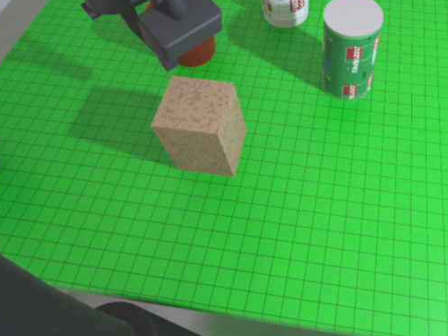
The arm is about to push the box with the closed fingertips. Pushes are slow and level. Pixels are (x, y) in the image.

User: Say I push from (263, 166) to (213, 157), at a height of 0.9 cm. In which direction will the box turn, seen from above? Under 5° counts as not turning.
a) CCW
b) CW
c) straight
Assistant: b
